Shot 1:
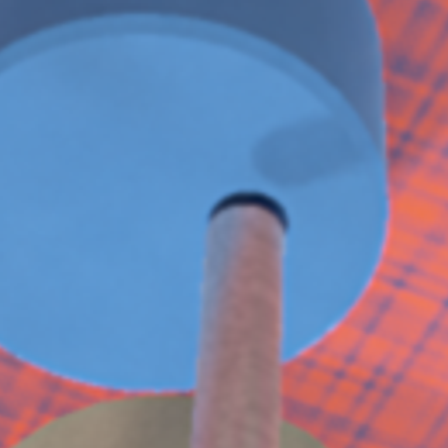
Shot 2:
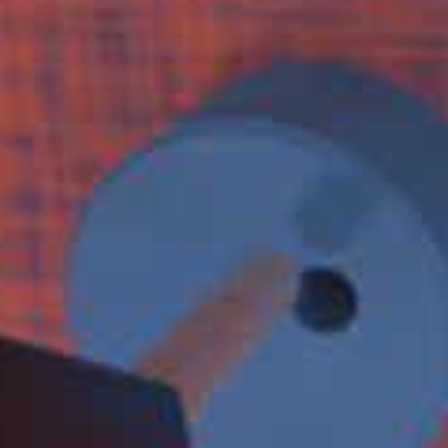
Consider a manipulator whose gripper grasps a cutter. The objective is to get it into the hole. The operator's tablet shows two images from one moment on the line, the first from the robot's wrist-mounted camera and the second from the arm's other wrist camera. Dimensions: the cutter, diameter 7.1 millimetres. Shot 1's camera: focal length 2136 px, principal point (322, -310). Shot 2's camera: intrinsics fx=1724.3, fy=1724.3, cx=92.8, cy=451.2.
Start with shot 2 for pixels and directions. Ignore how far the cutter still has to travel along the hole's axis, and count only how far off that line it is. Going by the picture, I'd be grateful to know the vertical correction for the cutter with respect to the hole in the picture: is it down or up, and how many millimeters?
Down, 5 mm
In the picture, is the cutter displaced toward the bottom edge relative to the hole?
No
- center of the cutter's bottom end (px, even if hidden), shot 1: (245, 231)
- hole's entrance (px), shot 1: (248, 222)
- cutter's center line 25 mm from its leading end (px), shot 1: (235, 439)
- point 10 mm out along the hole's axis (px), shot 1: (245, 295)
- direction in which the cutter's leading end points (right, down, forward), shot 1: [0.00, -0.44, 0.90]
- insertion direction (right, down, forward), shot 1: [0.00, -0.44, 0.90]
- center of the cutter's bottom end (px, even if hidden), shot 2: (268, 277)
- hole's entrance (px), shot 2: (322, 300)
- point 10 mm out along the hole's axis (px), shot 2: (292, 336)
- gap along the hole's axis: 9 mm
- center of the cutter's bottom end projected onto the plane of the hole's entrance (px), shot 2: (296, 248)
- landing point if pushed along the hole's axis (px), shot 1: (247, 170)
